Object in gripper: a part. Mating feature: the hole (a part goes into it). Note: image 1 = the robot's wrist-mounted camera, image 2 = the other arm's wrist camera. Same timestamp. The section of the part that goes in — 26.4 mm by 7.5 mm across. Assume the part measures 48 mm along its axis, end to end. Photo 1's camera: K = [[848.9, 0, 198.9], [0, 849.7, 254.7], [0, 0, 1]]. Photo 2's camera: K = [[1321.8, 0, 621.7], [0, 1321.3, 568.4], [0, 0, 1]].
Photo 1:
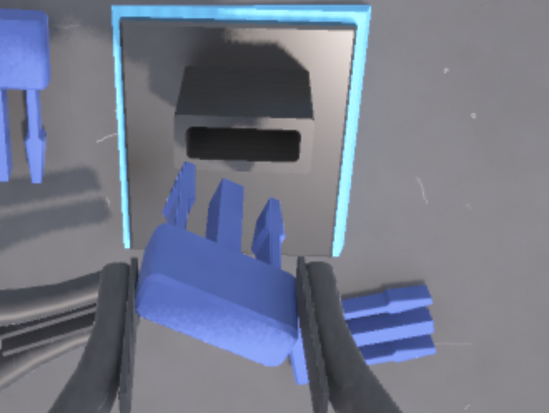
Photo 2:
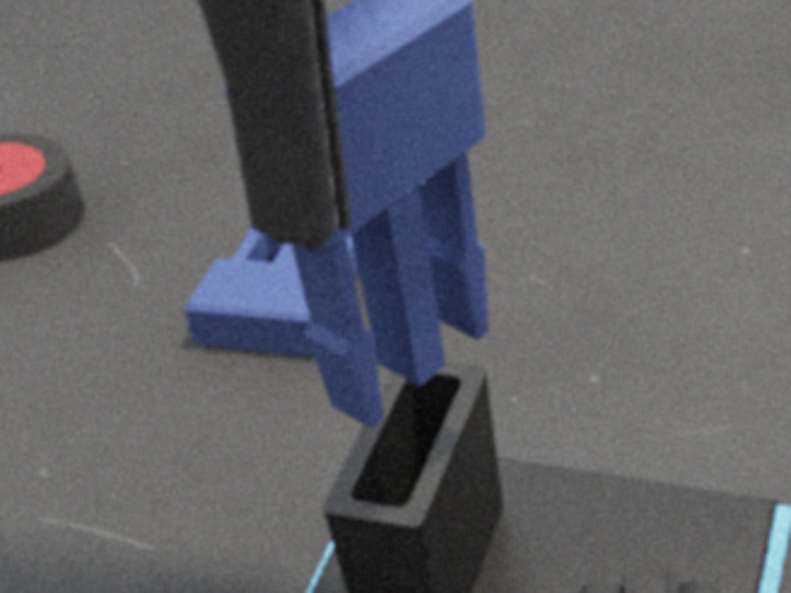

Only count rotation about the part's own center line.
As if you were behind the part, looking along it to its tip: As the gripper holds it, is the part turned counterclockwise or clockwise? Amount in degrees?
Clockwise, 24 deg
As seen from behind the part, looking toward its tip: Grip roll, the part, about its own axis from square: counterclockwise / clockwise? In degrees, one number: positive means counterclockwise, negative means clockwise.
-24
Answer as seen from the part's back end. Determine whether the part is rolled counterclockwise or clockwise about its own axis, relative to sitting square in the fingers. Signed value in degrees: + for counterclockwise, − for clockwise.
-24
